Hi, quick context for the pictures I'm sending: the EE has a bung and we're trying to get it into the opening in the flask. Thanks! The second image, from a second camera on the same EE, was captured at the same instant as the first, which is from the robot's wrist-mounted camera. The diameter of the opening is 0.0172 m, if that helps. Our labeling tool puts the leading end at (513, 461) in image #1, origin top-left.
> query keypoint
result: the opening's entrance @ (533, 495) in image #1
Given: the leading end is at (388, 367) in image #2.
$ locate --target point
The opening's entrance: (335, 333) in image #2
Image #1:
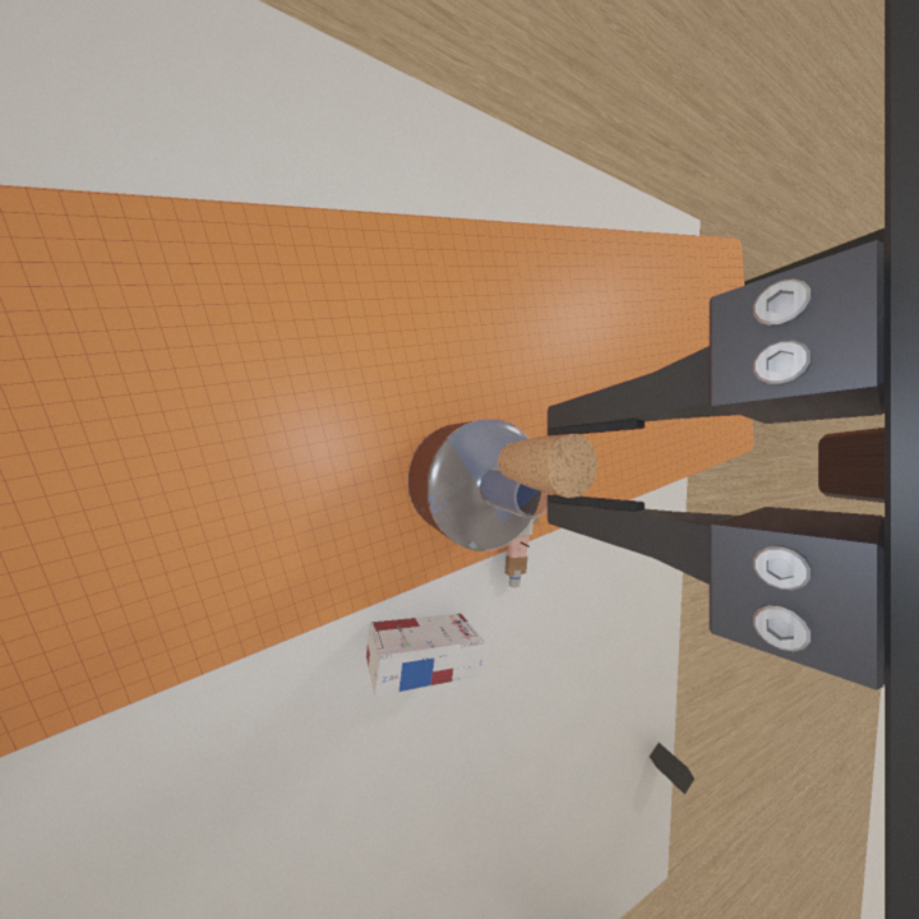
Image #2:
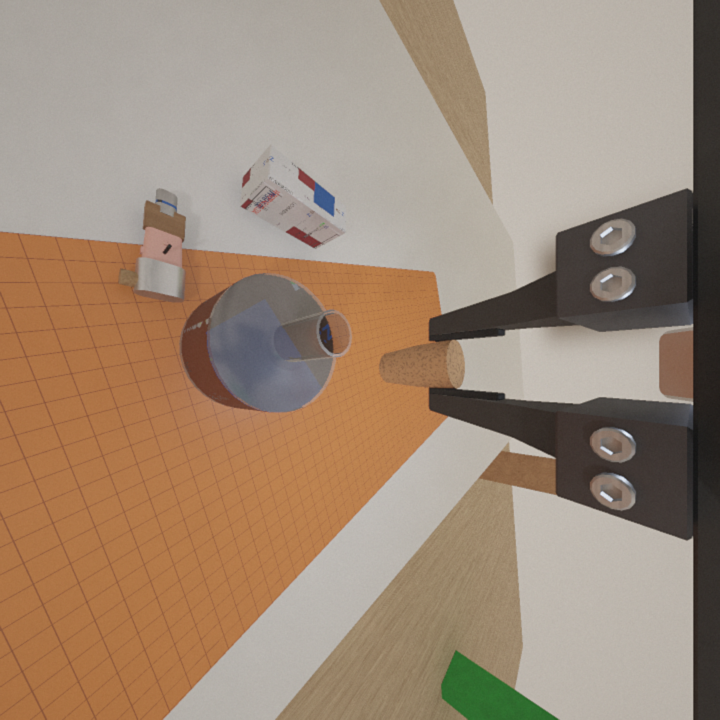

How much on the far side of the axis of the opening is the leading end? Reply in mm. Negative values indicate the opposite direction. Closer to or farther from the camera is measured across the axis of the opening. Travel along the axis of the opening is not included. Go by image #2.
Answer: 16.7
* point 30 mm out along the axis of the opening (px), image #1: (587, 508)
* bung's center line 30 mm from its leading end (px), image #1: (573, 466)
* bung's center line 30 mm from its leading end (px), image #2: (456, 363)
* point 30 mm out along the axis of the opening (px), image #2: (396, 321)
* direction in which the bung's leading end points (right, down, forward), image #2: [-0.77, 0.06, 0.64]
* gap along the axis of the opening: 12.6 mm
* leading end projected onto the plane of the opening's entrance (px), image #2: (366, 369)
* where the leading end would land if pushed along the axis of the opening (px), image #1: (496, 459)
